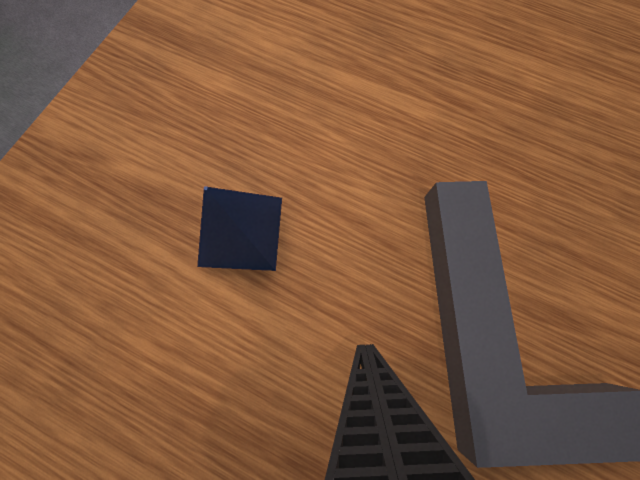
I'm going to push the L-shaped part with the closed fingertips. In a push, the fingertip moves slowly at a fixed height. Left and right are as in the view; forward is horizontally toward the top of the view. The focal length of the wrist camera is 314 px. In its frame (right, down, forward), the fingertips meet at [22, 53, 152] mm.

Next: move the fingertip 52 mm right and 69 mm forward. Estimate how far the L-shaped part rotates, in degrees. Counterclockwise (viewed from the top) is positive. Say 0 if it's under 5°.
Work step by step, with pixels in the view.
The push goes from [365, 350] to [456, 215].
In the view, it goes mostly up.
The center of mass is at [500, 338]. Projected to the push's height, it's at [506, 339].
The push's line passes left of the center of mass.
Pushing up, left of the center of mass, turns it clockwise.
Answer: -11
